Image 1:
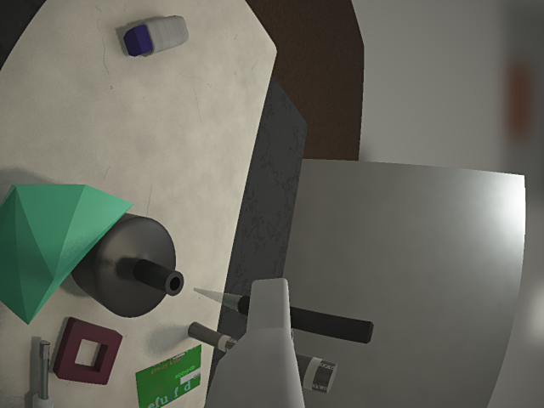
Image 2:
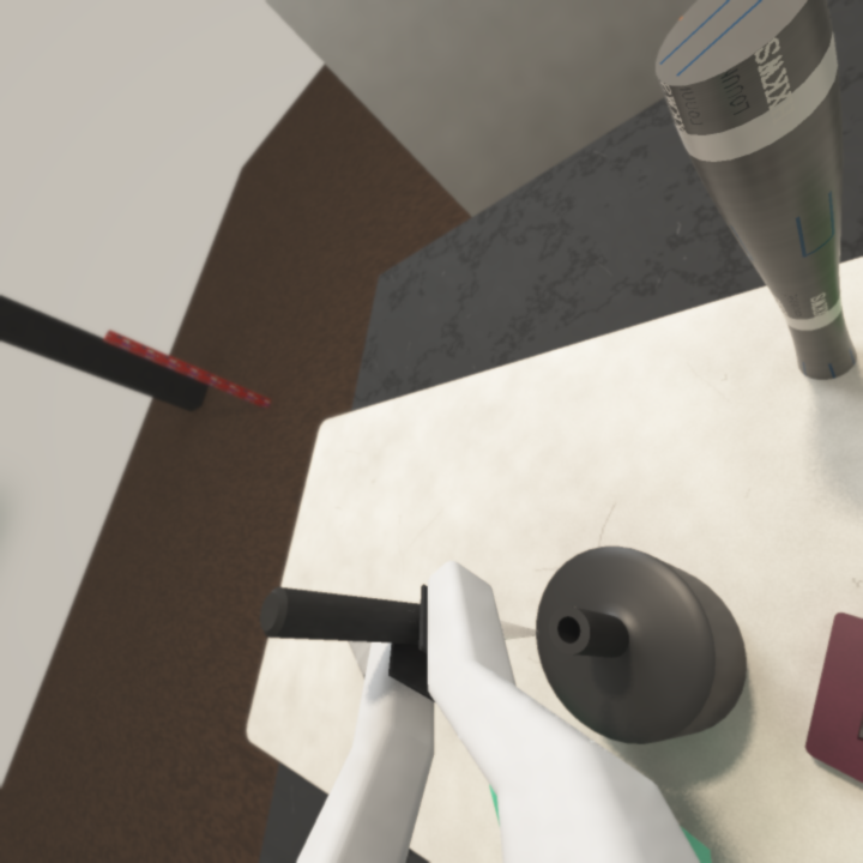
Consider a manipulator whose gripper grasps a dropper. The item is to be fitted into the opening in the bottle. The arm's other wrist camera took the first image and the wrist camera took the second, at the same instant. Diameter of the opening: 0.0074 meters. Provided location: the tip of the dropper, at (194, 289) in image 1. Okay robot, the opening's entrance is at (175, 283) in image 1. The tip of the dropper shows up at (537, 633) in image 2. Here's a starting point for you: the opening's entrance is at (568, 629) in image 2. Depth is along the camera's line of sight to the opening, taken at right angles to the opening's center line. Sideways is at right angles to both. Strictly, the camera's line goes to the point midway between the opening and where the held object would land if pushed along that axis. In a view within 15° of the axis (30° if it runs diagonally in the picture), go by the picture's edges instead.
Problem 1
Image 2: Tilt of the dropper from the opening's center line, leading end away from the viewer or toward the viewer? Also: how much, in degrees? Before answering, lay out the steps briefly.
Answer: If it were straight, the dropper would be seen about 31° from end-on
It's seen about 33° from end-on
Its rear end leans 33 - 31 = 2° away from the viewer, so its leading end points toward the viewer
So: Toward, 2°
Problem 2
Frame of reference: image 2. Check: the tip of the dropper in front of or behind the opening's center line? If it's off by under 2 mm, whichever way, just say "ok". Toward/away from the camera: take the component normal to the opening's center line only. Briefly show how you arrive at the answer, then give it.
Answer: Image 2: leading end at (537, 633), opening at (568, 629)
Image 1: leading end at (194, 289), opening at (175, 283)
Let g be the gap along the axis, d the offset away from image 2's camera, and s the offset downward in image 2
s ≈ 2.0 mm
In image 2 it looks 8.3 mm out along the axis: 0.47 g + 0.88 d - 0.01 s = 8.3
In image 1 it looks 9.3 mm out along the axis: 0.73 g - 0.18 d - 0.66 s = 9.3
Solving: g = 14.9 mm, d = 1.5 mm
So: ok
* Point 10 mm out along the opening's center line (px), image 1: (189, 289)
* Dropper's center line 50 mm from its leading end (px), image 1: (294, 317)
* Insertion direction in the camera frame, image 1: [-0.89, -0.09, 0.45]
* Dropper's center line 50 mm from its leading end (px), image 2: (401, 622)
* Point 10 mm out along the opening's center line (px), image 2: (551, 627)
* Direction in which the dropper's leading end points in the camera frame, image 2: [0.70, 0.32, 0.63]
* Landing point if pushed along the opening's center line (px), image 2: (563, 636)
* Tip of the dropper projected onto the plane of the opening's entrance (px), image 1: (172, 280)
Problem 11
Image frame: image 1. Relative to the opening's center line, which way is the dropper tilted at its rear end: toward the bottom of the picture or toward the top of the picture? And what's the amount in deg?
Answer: Up, 1°
